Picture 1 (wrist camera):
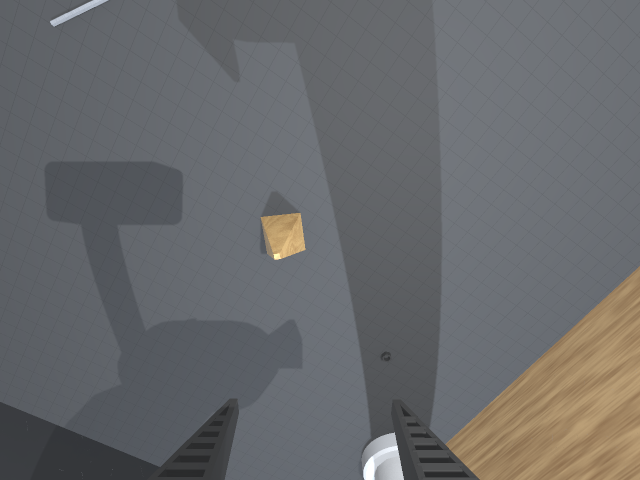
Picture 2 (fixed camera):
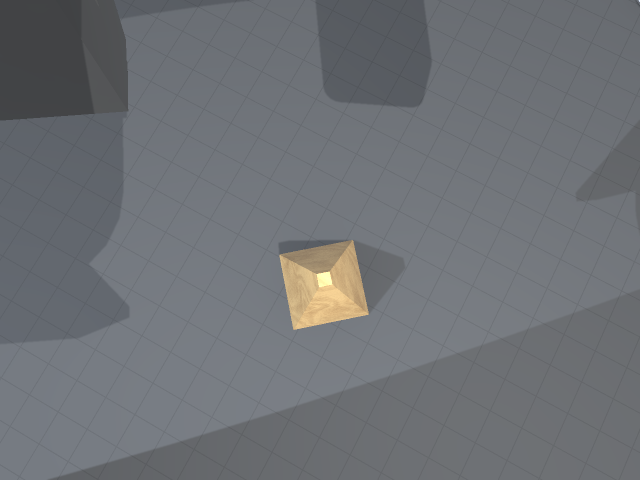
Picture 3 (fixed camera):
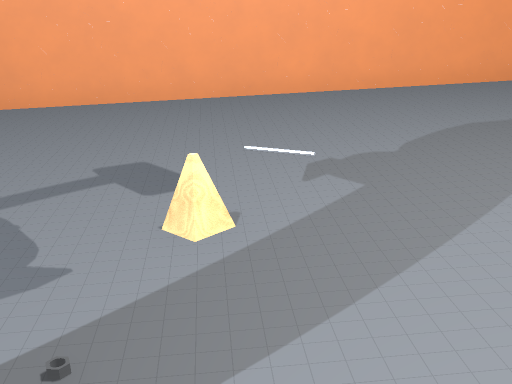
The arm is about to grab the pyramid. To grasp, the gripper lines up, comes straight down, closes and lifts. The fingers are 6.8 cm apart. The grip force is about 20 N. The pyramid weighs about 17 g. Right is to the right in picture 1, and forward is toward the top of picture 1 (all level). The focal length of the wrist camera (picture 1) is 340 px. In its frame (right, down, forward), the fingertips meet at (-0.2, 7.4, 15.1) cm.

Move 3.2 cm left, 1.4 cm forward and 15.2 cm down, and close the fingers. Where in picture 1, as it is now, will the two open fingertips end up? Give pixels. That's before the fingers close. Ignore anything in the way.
(237, 247) and (318, 248)

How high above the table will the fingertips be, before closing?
3.4 cm

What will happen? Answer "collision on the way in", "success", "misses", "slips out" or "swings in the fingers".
success

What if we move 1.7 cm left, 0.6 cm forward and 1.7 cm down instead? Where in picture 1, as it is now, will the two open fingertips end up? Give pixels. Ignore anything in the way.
(210, 368) and (351, 369)

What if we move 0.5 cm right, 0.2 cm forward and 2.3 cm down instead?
(257, 366) and (392, 366)

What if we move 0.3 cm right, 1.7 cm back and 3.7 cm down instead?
(261, 374) and (381, 375)

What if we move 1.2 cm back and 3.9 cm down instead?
(255, 365) and (376, 366)
